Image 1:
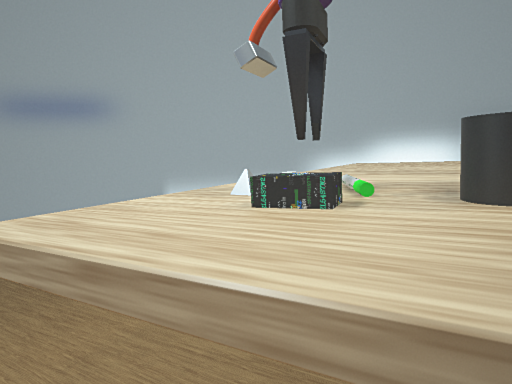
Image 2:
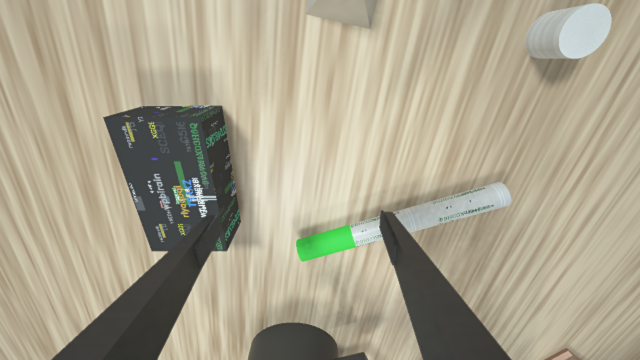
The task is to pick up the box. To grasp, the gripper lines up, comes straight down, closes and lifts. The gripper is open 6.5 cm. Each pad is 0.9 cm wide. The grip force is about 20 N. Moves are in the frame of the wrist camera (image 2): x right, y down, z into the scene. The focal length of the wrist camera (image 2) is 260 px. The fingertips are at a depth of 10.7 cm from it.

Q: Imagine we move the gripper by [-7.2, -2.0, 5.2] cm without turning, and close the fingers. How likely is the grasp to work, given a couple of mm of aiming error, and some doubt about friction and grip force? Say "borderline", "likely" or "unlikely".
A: likely

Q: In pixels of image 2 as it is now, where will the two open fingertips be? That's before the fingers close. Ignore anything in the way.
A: [135, 175] and [241, 173]

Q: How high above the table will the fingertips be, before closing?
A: 1.1 cm
